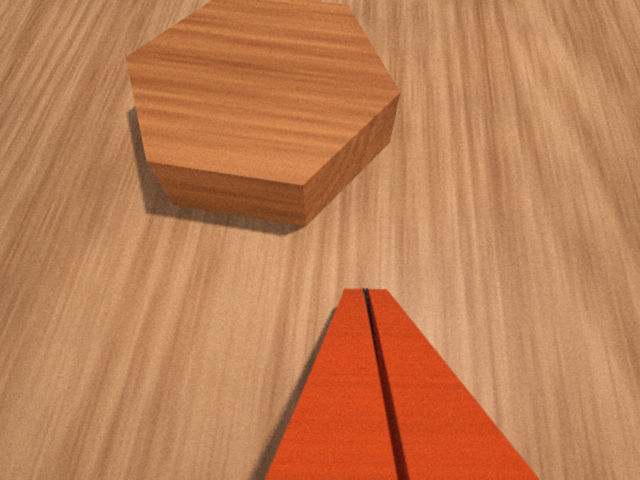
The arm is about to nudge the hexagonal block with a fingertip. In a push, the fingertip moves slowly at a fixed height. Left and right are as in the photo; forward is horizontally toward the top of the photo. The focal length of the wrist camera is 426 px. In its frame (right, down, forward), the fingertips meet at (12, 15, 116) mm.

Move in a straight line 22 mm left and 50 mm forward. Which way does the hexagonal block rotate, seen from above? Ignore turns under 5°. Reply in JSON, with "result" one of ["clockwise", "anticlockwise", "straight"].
{"result": "straight"}

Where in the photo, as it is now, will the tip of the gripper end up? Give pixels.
(289, 151)

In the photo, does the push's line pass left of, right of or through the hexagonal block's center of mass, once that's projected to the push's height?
Through it

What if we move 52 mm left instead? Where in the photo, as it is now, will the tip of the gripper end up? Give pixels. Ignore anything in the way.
(173, 296)

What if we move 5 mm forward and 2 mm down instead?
(363, 283)
